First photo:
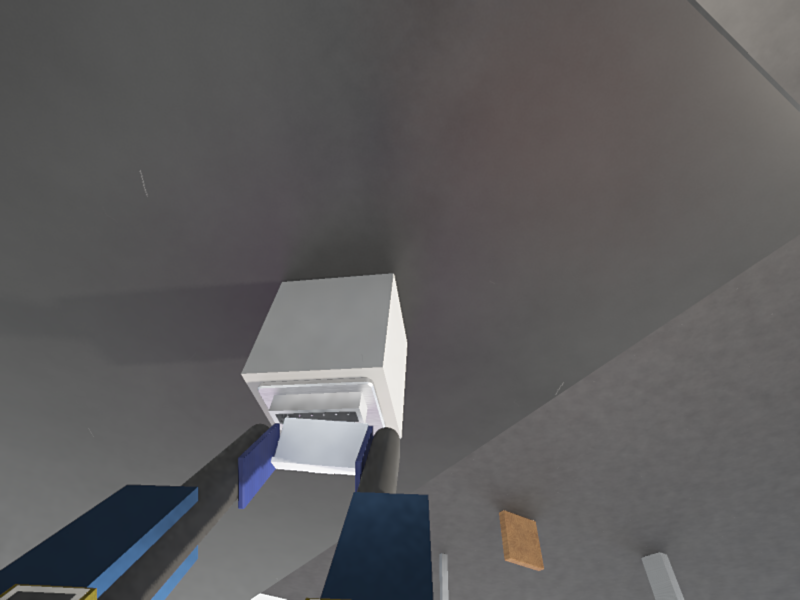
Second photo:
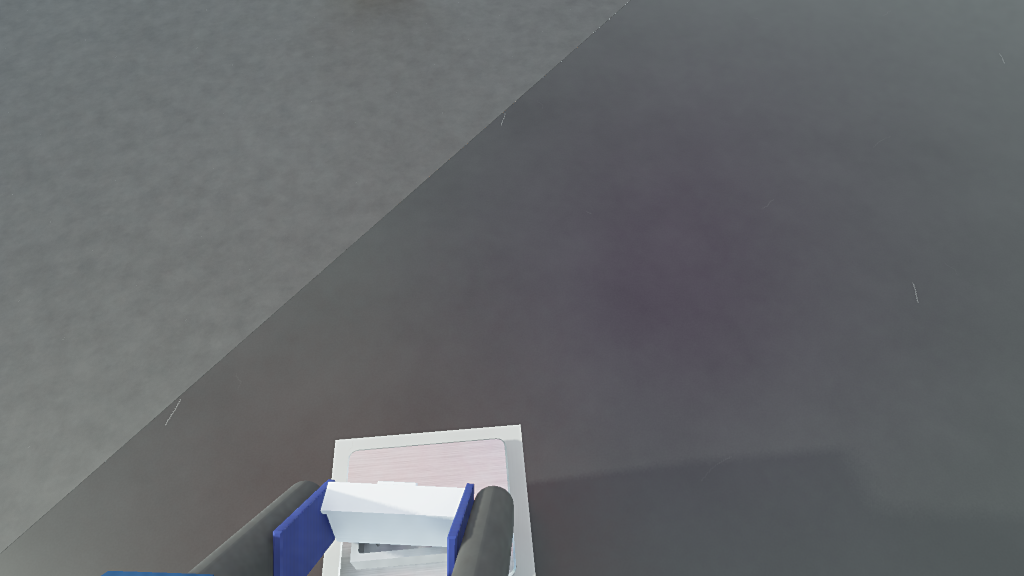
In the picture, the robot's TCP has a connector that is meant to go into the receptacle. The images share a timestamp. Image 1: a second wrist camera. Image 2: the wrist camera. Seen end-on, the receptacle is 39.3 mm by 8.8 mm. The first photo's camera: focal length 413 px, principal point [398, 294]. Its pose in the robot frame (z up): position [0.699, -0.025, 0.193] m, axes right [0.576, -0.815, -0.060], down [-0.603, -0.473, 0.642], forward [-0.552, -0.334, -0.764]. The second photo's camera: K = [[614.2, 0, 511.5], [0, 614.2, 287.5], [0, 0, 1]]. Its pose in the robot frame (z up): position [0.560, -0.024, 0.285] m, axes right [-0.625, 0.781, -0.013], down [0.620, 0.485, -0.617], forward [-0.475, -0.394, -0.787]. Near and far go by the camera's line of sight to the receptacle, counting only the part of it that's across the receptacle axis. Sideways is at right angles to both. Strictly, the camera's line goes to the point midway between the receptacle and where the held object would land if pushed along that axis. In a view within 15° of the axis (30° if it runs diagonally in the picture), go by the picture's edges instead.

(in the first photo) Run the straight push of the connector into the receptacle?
No. Swing the connector's tail end 10° toward the viewer, pivoting on its leading end. Roll it 7° anticlockwise, as seen from its tail end. Shift the connector 5.5 mm to the left and 2.1 mm away from the viewer. Then slide it straight in.
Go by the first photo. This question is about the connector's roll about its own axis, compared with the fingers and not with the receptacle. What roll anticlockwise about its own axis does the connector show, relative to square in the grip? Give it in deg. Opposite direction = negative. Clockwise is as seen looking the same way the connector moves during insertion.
0
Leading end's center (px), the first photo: [327, 423]
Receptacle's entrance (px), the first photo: [317, 418]
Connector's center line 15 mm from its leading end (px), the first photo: [321, 456]
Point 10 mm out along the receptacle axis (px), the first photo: [312, 437]
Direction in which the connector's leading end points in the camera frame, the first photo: [0.08, -0.76, 0.64]
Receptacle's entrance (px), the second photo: [421, 533]
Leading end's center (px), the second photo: [400, 531]
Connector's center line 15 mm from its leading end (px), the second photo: [395, 507]
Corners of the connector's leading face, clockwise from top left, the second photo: [342, 515], [464, 521], [461, 548], [335, 542]
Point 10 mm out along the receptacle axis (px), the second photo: [417, 523]
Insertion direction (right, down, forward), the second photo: [0.01, 0.62, 0.79]
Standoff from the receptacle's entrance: 3.3 mm
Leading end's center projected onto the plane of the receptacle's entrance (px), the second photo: [402, 534]
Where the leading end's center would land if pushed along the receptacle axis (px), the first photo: [329, 417]
